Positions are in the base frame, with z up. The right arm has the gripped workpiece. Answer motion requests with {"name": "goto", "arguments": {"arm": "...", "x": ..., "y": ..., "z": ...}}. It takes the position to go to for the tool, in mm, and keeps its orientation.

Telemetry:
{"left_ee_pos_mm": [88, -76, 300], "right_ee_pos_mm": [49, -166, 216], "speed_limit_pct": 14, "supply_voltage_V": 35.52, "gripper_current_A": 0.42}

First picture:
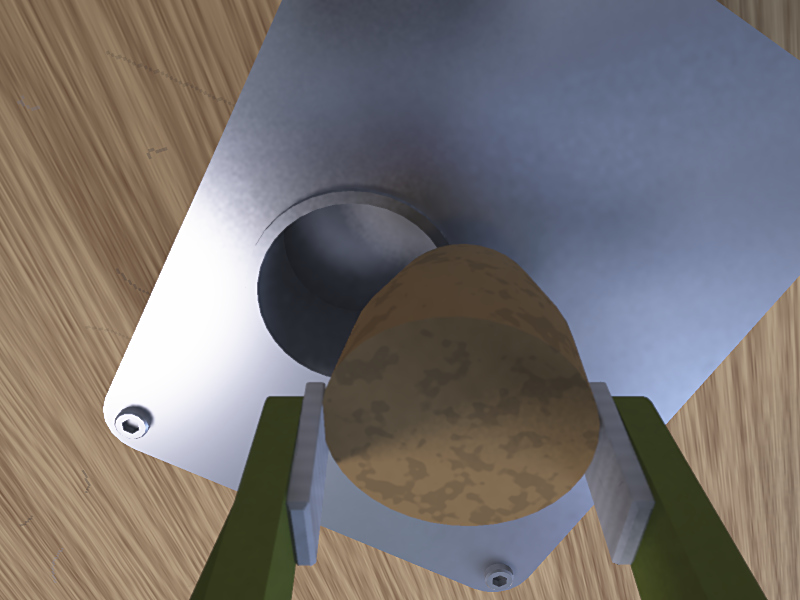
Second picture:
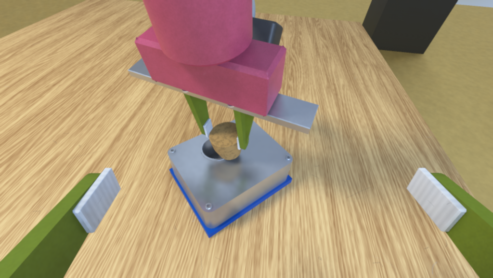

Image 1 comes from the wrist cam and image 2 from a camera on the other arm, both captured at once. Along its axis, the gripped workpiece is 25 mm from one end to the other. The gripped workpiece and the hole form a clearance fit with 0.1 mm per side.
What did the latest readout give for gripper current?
0.42 A
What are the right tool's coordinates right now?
[49, -166, 216]
